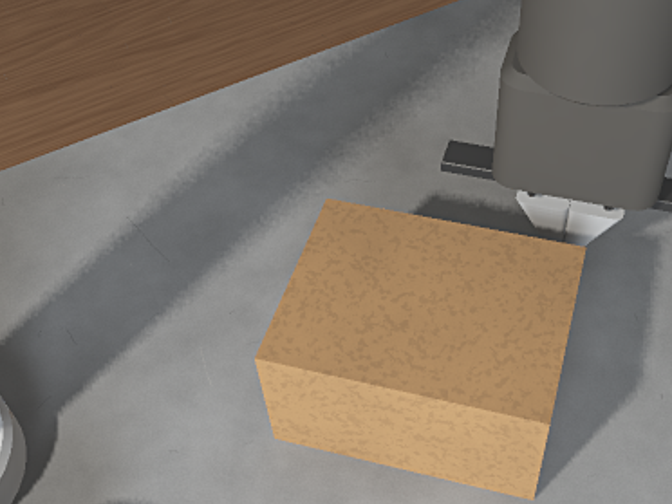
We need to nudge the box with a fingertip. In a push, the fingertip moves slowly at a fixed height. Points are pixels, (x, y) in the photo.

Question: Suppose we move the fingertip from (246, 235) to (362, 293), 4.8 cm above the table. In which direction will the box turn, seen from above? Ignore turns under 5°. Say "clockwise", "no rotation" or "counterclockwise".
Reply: no rotation
